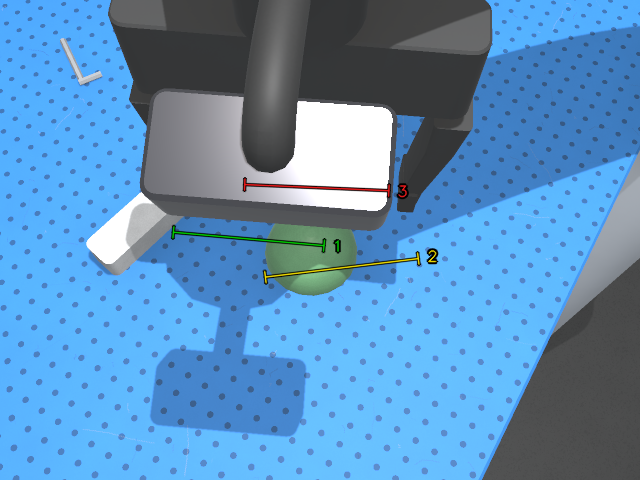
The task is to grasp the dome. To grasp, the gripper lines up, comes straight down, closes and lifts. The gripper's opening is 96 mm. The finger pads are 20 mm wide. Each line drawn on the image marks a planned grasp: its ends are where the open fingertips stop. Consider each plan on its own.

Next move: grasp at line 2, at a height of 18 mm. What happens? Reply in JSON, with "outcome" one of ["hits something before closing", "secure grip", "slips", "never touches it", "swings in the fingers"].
{"outcome": "slips"}

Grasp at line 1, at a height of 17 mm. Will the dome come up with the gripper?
No.
